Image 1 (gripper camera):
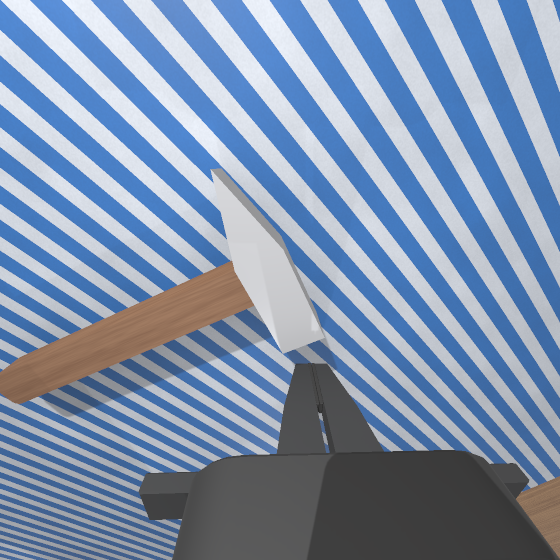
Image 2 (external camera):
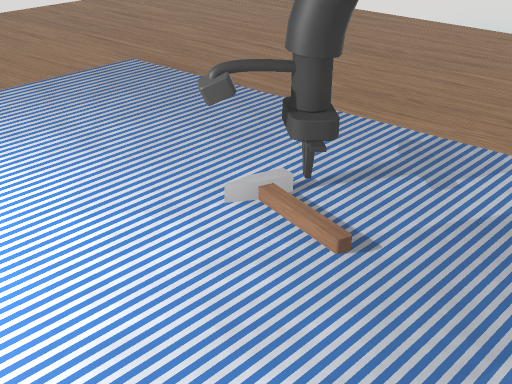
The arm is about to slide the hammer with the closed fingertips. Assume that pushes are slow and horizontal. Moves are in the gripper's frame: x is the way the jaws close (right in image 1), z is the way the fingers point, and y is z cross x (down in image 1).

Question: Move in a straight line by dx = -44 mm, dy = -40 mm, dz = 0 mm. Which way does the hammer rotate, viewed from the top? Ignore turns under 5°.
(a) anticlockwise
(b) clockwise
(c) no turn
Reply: b
